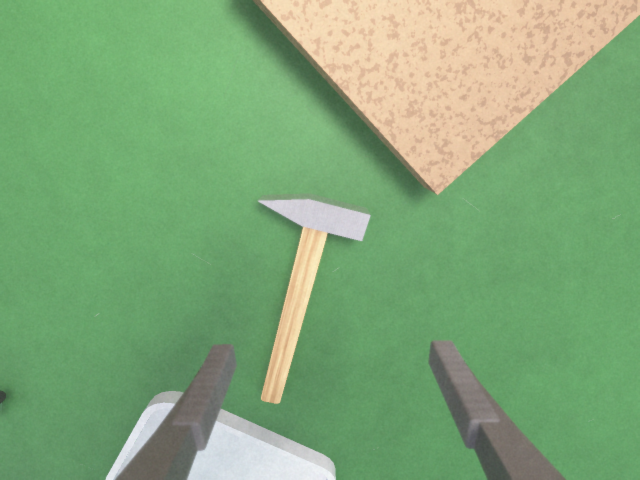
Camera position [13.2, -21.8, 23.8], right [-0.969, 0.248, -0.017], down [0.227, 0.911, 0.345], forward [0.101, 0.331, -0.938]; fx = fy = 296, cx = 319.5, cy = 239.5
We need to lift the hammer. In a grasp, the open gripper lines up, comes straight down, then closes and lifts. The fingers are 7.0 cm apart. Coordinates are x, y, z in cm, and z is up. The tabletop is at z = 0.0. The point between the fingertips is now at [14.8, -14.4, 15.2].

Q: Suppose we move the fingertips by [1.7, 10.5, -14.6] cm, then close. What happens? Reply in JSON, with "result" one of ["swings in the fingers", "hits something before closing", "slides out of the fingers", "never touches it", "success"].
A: {"result": "hits something before closing"}

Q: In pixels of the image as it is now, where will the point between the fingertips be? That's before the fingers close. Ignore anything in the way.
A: [336, 335]
